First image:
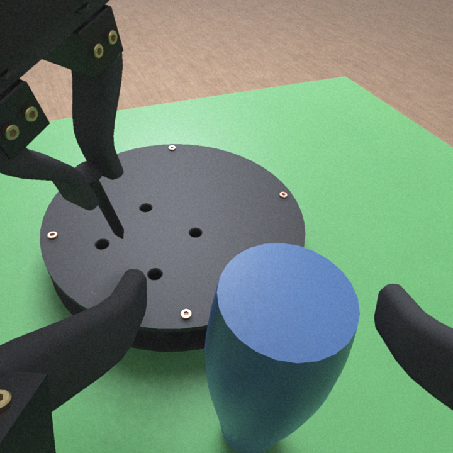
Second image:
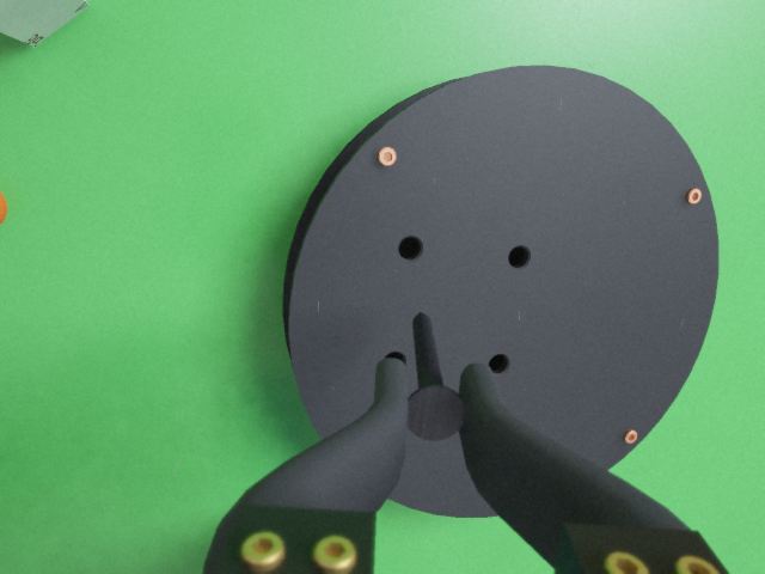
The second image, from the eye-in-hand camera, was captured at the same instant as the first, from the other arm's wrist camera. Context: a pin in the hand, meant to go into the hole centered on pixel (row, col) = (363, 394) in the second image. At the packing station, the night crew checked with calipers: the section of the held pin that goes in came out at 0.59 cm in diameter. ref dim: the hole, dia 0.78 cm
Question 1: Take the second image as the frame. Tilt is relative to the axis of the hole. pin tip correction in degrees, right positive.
-16

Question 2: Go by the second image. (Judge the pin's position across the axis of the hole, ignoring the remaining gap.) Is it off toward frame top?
Yes

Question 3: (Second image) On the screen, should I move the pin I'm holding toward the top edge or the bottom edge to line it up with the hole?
bottom

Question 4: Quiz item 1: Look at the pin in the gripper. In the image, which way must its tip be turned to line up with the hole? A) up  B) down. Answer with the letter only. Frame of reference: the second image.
B

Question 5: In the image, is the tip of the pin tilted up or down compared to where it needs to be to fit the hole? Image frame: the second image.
up

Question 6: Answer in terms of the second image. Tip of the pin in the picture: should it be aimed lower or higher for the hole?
lower

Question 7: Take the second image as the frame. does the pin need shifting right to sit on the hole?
no

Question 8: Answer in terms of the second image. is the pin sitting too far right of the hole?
yes

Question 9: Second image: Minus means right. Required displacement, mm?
4.4 mm
